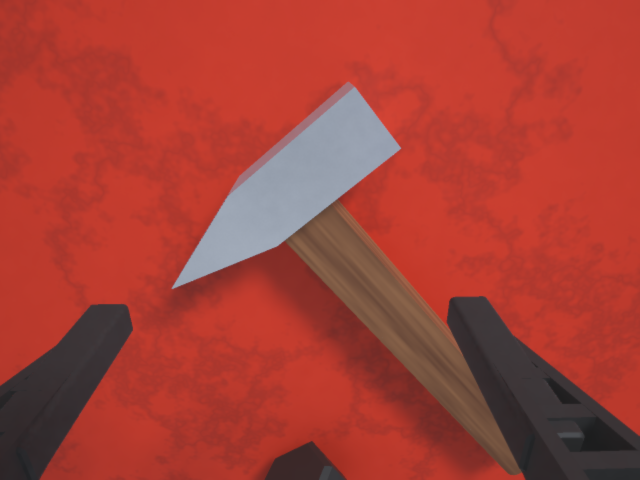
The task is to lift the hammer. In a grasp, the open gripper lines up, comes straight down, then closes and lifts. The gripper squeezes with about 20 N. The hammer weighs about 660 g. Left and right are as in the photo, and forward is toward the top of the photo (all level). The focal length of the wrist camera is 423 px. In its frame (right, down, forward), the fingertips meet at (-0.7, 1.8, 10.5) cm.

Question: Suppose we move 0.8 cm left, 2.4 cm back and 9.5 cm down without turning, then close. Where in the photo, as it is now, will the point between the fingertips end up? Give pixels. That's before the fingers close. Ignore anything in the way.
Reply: (283, 242)

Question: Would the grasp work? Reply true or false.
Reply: false

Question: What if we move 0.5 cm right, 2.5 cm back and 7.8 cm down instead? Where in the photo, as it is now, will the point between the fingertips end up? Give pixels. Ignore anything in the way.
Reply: (311, 261)

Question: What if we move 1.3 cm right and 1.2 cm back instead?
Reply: (340, 352)
